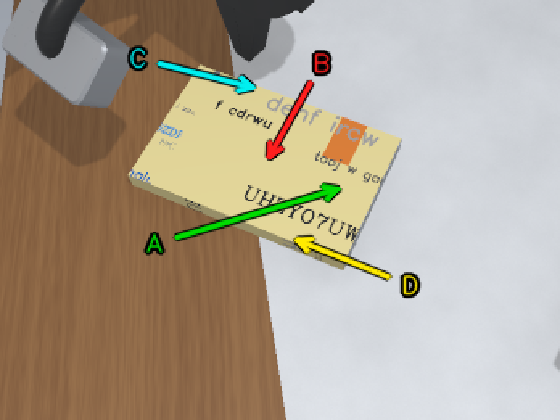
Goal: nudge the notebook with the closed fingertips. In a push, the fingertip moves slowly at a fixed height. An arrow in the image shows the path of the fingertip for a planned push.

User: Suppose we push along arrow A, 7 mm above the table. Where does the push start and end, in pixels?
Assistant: From (176, 237) to (337, 189)

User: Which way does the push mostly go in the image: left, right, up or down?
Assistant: right

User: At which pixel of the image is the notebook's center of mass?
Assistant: (267, 161)

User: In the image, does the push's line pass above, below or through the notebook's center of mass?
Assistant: Below it

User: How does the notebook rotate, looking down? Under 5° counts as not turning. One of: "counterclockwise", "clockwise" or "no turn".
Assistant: counterclockwise
